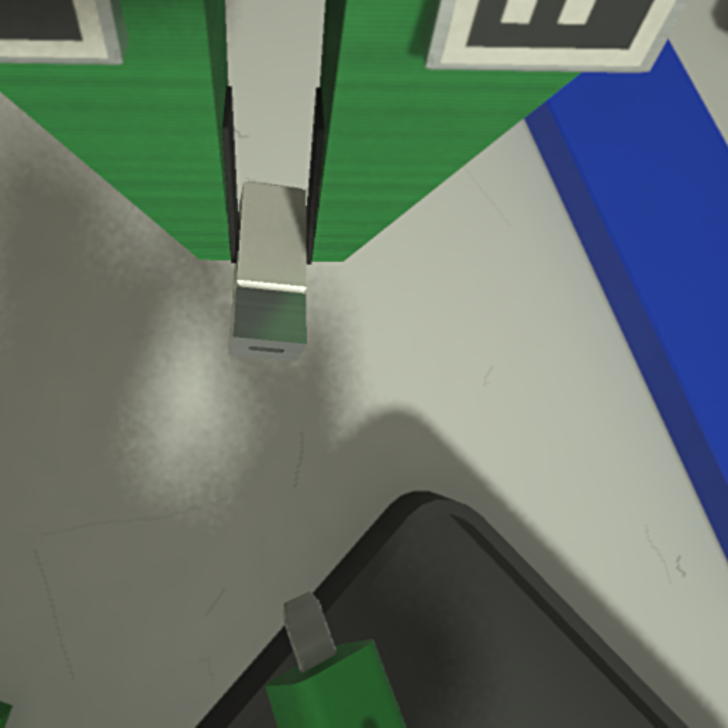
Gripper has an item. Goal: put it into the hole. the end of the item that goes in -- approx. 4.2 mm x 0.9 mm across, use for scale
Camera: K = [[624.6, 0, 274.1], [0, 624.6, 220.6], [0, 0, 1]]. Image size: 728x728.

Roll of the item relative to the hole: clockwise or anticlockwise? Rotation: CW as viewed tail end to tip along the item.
clockwise
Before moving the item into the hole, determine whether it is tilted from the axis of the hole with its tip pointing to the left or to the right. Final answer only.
left
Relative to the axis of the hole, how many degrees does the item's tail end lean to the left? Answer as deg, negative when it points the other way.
-22
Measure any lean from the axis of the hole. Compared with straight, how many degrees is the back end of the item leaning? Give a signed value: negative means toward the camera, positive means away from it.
+6°
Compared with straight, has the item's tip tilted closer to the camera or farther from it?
Closer to the camera.
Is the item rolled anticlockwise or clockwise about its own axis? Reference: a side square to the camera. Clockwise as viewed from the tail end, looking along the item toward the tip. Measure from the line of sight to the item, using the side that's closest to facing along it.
clockwise
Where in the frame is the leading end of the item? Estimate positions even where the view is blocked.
(297,597)
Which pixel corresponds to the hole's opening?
(266,349)
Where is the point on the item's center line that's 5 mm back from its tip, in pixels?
(316,654)
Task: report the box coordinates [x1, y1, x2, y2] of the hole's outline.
[248, 346, 284, 352]
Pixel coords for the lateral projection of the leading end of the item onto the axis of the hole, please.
(257,595)
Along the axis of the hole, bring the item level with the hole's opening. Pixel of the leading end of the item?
(298,353)
